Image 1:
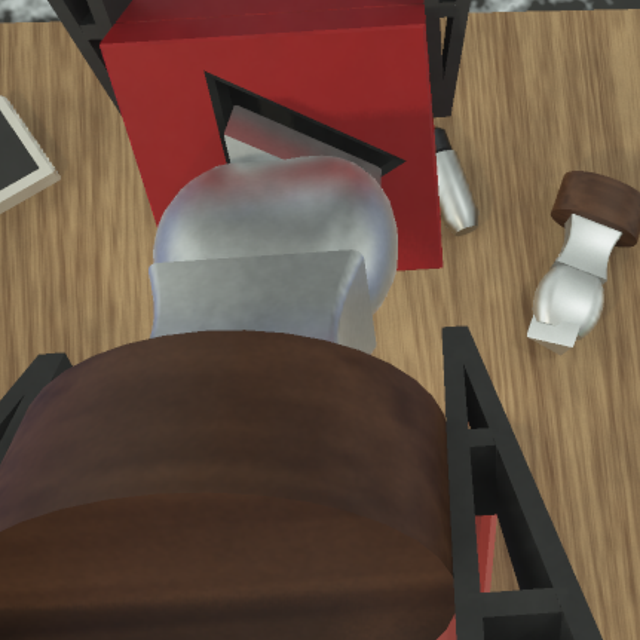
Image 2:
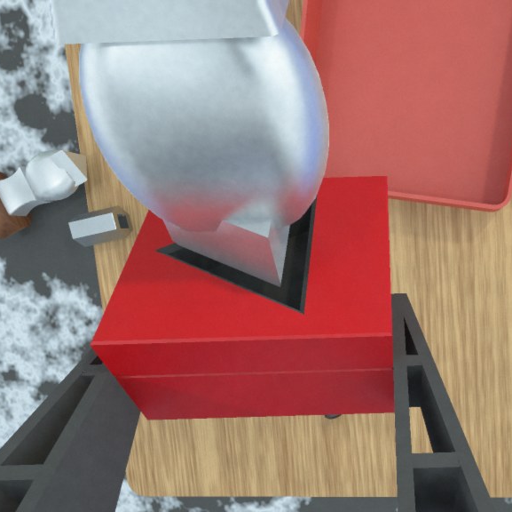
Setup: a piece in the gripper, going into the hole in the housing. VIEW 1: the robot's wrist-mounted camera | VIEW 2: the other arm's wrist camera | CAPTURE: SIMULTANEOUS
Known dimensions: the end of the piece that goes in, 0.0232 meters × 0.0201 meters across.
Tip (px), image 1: (295,171)
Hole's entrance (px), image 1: (288,168)
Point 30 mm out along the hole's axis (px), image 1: (263,276)
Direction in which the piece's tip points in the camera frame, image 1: [-0.06, -0.65, 0.76]
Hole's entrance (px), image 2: (259,247)
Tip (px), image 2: (251,242)
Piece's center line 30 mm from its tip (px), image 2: (197,67)
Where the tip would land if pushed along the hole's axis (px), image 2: (252,247)
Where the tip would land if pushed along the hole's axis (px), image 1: (295,168)
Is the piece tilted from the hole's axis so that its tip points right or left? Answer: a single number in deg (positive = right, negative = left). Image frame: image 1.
-0.2
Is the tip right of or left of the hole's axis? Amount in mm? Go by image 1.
Right, 1.1 mm
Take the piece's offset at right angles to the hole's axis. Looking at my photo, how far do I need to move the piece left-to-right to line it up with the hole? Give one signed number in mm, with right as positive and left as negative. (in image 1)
-1.1 mm
